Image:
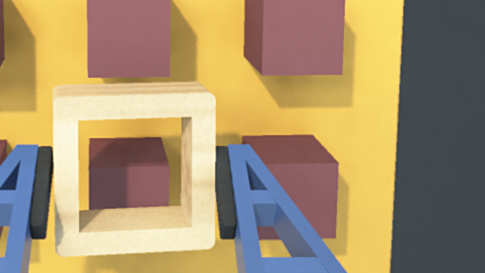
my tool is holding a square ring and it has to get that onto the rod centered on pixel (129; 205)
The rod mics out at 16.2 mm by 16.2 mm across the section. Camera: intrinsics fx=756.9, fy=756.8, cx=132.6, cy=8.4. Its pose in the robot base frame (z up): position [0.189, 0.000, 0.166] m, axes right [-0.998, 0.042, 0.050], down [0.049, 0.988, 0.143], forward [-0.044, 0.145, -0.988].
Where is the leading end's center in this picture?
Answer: (128, 156)
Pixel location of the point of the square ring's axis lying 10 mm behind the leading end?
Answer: (135, 173)
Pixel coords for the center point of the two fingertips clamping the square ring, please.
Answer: (133, 153)
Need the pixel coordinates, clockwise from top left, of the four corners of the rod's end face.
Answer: (88, 167), (169, 166), (168, 242), (89, 244)
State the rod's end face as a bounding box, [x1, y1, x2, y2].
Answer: [88, 166, 169, 244]
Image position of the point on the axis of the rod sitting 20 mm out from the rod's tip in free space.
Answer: (134, 251)
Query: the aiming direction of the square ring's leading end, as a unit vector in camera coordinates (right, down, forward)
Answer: [-0.11, -0.09, 0.99]
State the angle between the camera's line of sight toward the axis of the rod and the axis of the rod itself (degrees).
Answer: 23 degrees
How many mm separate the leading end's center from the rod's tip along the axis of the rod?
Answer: 11.7 mm
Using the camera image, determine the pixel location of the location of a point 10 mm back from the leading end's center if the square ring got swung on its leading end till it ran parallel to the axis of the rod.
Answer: (131, 176)
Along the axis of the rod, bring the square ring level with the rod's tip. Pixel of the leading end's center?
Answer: (126, 136)
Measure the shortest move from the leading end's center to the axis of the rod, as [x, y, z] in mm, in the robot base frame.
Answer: [0.1, 14.3, 0.0]
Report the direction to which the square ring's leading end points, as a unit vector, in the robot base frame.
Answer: [0.06, 0.05, -1.00]
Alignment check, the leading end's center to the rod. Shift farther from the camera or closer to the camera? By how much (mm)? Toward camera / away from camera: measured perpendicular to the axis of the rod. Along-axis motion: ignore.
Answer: farther, 14.2 mm
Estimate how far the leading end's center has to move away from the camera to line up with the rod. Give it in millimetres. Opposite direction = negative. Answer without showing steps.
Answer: +14.2
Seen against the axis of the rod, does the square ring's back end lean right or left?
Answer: right
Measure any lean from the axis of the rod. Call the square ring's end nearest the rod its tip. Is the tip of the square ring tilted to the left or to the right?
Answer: The tip is tilted to the left.
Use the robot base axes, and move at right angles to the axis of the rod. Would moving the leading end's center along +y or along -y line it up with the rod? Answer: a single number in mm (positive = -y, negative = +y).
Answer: -14.3
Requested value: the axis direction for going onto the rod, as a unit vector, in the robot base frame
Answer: [0.00, 0.00, -1.00]
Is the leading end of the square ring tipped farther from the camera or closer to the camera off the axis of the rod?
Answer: farther
